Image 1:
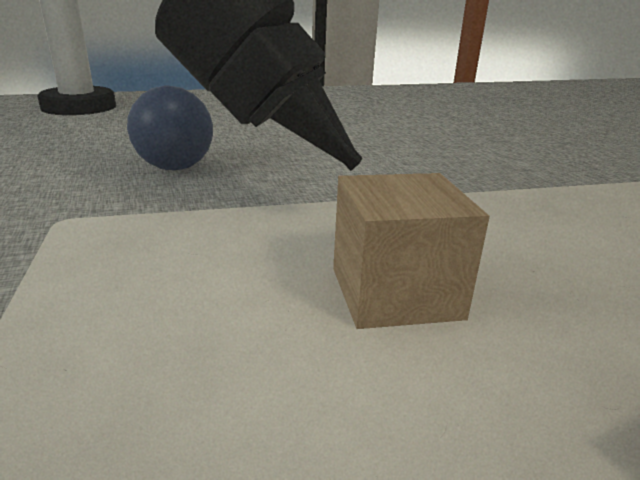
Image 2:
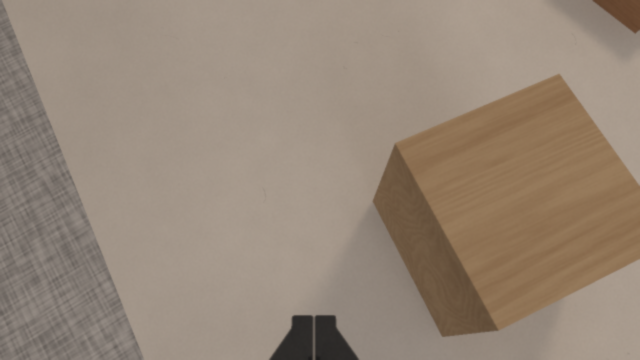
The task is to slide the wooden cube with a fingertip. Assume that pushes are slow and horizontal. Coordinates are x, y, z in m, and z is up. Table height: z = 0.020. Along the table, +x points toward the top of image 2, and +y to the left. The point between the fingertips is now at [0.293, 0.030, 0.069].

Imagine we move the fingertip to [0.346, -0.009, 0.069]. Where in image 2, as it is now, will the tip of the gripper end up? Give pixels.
[441, 148]

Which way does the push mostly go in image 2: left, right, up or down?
up

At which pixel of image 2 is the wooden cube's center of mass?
[495, 216]

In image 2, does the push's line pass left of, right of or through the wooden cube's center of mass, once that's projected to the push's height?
Left of it

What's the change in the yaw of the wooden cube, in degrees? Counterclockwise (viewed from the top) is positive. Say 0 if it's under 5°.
-21
